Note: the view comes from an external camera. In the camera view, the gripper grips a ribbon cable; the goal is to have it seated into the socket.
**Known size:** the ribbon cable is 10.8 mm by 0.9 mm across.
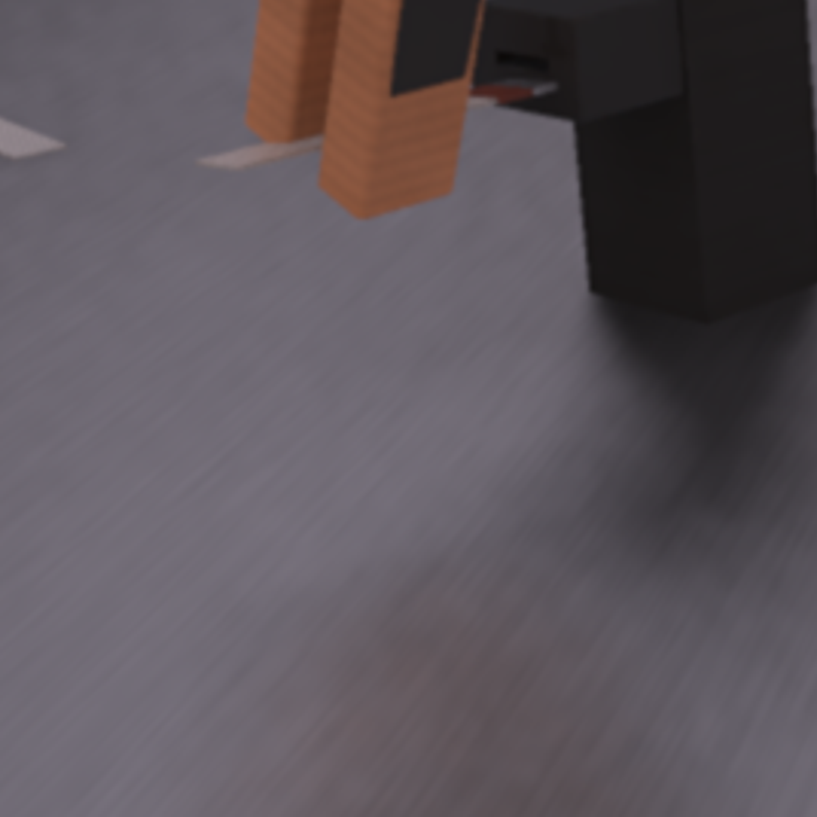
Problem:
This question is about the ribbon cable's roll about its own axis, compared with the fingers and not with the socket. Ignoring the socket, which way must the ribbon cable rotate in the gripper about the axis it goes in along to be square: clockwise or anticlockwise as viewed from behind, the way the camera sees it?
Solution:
clockwise

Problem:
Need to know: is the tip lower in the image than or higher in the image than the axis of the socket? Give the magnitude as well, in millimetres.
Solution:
Lower, 3 mm

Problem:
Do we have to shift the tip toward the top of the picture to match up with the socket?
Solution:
Yes
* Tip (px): (533, 83)
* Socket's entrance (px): (520, 61)
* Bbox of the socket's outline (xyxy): [494, 51, 547, 73]
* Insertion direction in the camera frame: [0.69, -0.22, 0.69]

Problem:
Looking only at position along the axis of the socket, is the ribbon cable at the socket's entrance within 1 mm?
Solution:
Yes
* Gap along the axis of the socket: 1 mm
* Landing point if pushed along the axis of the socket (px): (538, 82)
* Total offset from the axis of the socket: 4 mm
